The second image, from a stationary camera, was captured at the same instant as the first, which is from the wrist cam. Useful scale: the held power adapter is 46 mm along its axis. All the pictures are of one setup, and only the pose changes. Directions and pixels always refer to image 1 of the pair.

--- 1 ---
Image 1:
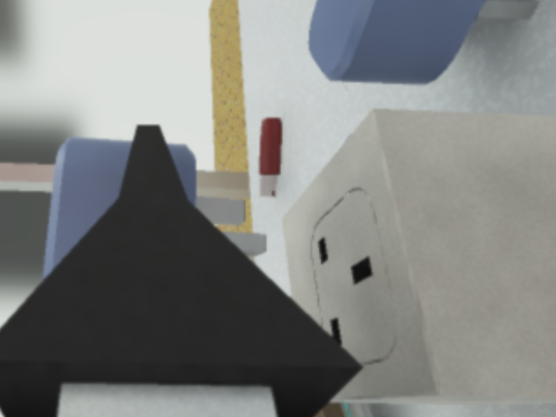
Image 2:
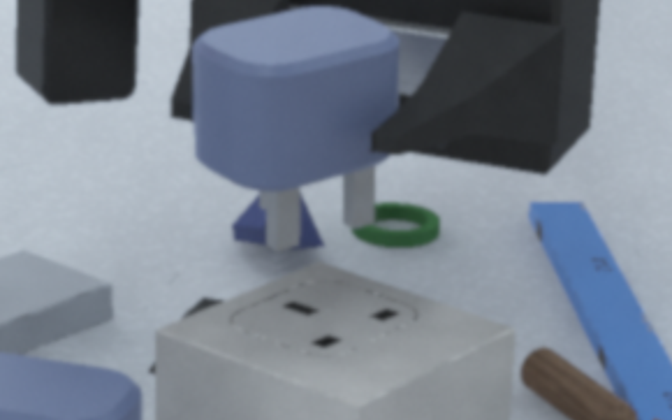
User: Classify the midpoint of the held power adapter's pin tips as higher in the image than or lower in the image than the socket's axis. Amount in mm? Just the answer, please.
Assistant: 6.5 mm higher

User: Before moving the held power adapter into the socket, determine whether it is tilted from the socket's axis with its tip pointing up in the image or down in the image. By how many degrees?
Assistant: 2 deg down

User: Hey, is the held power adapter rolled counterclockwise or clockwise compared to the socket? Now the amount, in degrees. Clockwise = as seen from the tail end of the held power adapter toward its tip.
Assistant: 13 deg clockwise
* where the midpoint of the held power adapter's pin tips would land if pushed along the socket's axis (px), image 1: (353, 253)

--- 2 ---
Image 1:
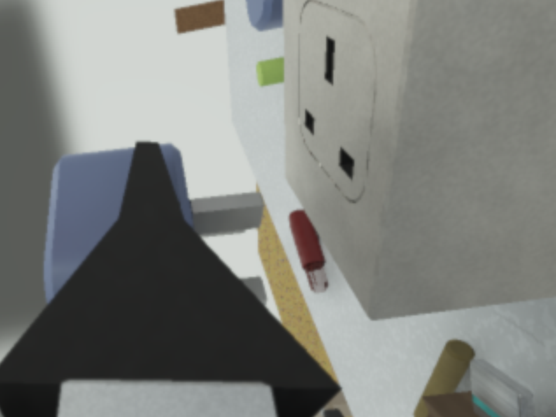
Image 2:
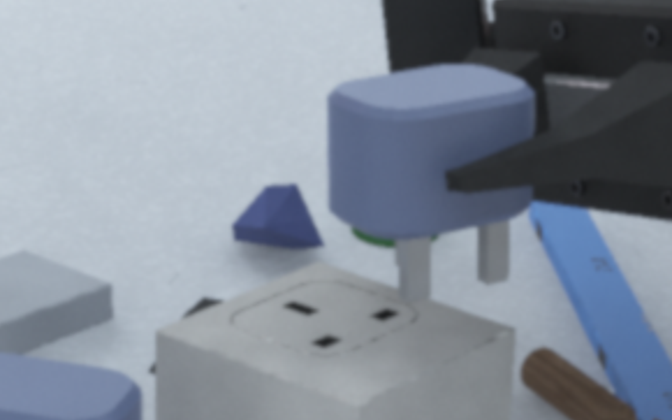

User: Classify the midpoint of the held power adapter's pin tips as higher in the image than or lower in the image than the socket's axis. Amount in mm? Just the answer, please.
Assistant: 26.0 mm lower

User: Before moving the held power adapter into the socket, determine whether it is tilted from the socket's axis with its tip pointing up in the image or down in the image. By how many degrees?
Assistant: 3 deg down

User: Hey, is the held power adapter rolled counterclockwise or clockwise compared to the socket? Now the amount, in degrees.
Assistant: 18 deg clockwise
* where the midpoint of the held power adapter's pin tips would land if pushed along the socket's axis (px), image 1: (329, 219)

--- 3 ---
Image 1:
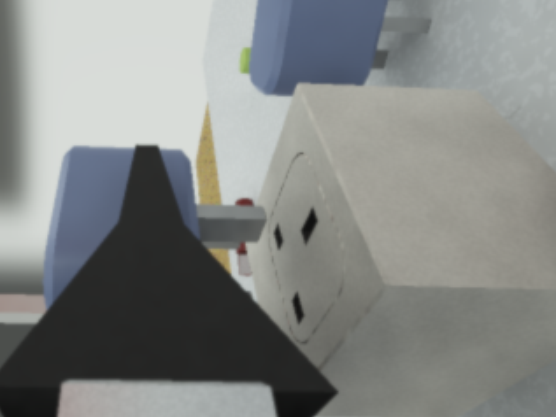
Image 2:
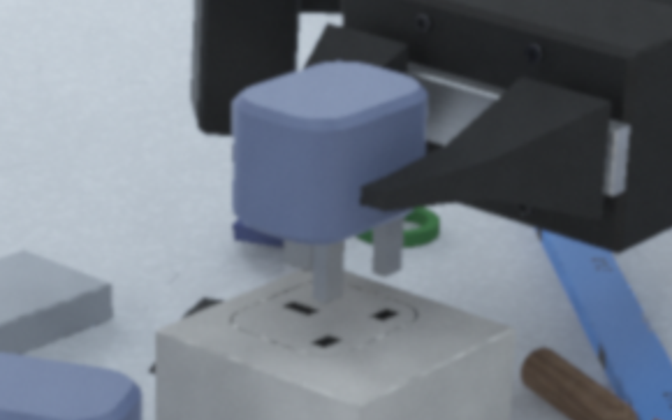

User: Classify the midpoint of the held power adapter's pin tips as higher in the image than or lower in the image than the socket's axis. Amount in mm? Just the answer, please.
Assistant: 0.0 mm

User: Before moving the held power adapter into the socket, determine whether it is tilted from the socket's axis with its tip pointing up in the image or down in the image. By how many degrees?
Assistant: 0 deg

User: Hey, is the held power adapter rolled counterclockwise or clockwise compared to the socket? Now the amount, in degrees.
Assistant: 0 deg
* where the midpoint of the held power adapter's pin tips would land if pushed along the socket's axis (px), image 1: (298, 246)

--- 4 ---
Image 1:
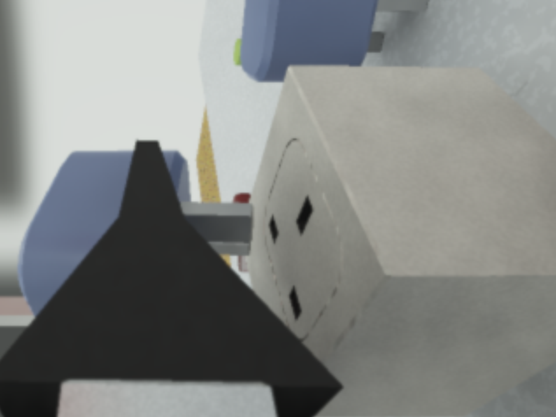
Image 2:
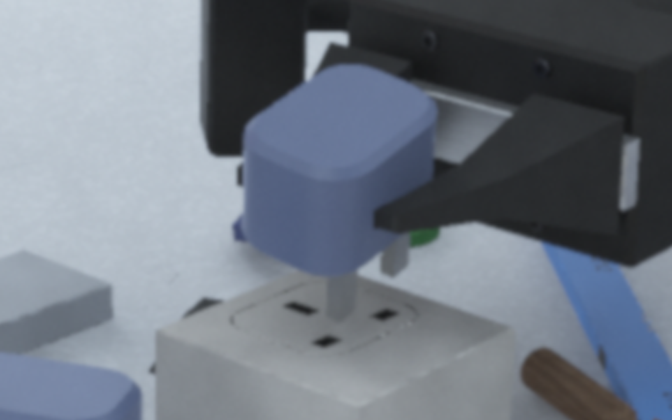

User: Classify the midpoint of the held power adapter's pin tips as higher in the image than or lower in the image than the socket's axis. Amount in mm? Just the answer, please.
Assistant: 2.1 mm lower

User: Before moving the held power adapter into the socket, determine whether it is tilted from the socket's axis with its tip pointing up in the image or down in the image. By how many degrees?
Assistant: 2 deg down

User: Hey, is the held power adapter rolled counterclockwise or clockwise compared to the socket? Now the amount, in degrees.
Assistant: 4 deg counterclockwise
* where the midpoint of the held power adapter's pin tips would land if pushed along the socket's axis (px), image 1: (295, 247)

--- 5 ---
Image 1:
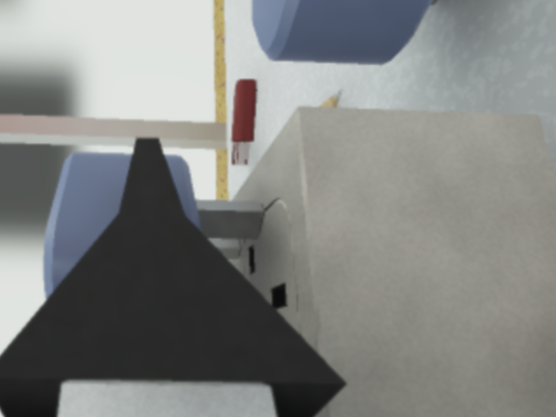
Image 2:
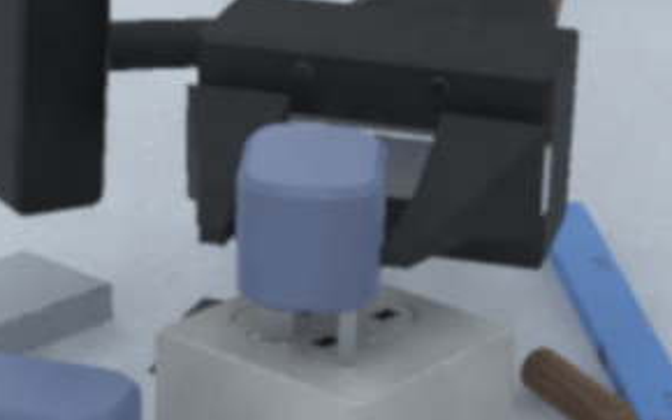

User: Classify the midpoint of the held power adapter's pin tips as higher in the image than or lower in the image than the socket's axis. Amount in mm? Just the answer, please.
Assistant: 12.4 mm higher

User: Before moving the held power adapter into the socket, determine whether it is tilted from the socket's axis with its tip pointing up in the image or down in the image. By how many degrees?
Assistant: 0 deg

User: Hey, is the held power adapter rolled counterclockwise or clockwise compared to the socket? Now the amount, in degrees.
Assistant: 36 deg counterclockwise
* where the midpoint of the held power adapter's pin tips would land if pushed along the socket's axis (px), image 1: (254, 245)

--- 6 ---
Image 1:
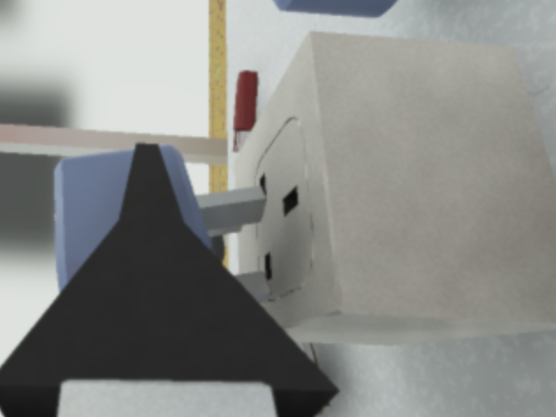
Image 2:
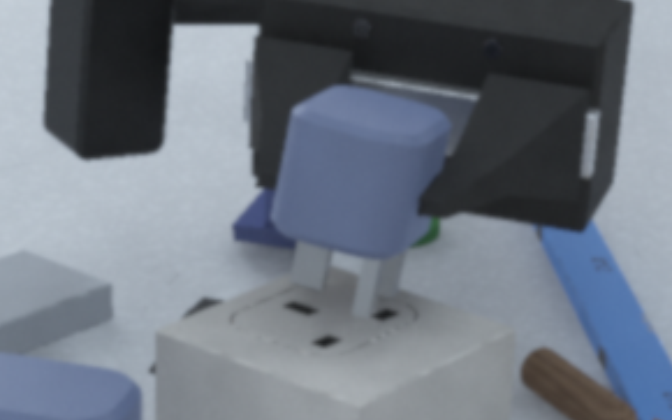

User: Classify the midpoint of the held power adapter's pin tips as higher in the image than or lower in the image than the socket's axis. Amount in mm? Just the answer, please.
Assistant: 3.3 mm lower

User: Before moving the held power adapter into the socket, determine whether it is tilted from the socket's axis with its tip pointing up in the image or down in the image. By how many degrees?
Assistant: 11 deg up

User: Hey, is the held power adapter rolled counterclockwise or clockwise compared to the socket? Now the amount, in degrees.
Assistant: 23 deg counterclockwise
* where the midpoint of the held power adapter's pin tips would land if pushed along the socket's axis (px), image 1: (278, 226)
